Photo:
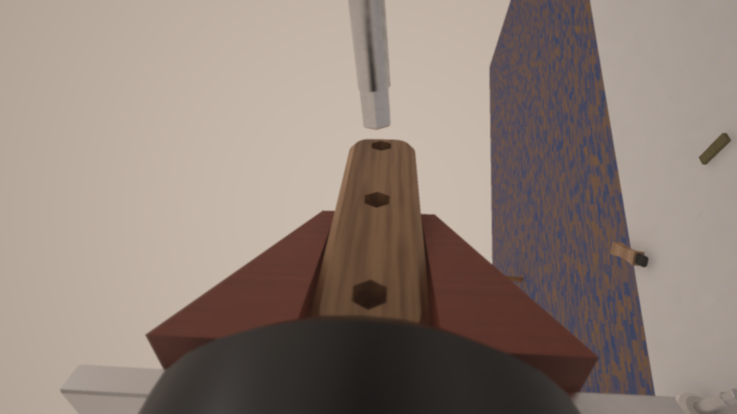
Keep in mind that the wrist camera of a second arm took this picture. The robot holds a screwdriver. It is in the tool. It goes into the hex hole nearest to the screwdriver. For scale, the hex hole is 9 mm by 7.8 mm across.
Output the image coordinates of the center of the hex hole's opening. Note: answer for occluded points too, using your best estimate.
x=376, y=199

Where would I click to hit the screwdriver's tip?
x=377, y=124

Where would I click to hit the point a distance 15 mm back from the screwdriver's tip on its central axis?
x=372, y=65

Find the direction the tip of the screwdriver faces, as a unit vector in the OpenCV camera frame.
[0.09, 0.81, 0.58]

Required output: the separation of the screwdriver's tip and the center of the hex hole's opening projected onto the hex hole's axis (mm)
25 mm

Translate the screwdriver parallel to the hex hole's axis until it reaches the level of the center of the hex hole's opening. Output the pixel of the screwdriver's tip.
x=376, y=202

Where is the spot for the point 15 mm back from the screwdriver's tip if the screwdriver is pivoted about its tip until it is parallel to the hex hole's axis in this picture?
x=378, y=65

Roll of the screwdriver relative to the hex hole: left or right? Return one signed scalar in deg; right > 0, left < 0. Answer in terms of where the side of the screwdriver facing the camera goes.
-0.4

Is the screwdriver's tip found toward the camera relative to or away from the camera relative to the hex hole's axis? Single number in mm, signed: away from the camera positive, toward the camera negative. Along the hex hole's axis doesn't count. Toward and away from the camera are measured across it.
-2

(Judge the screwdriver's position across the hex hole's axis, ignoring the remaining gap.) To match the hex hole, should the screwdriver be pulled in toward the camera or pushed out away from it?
Pushed out

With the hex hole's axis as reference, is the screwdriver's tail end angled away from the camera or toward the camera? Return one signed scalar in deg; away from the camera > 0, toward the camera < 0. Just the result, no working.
-0.2

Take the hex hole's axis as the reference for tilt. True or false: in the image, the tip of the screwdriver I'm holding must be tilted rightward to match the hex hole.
False
